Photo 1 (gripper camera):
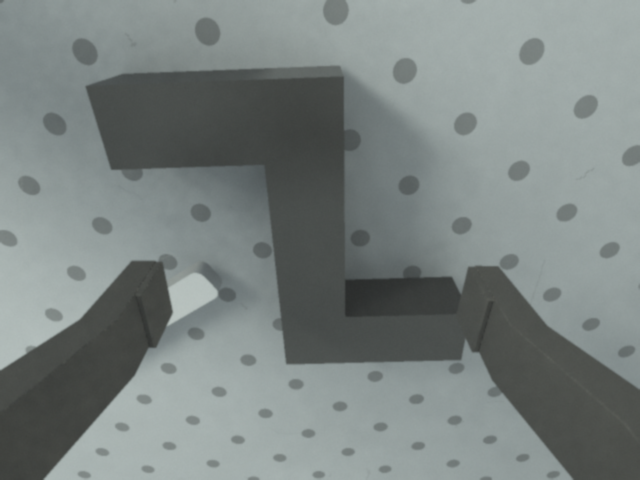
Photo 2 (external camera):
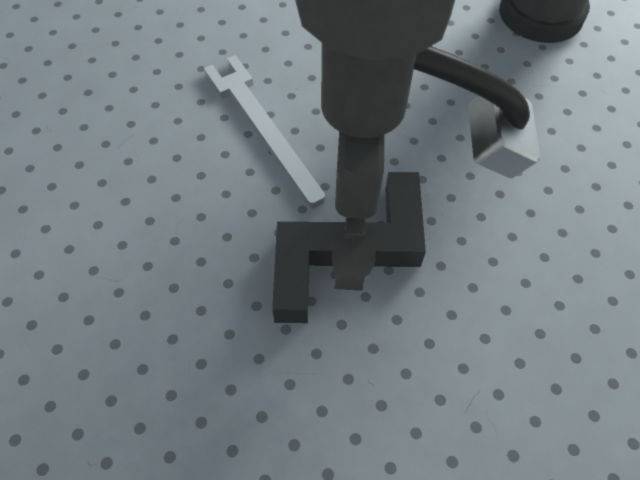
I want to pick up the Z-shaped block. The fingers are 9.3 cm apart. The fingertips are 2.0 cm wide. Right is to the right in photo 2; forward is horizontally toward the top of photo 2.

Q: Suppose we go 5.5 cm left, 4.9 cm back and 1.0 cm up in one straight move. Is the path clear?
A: Yes.
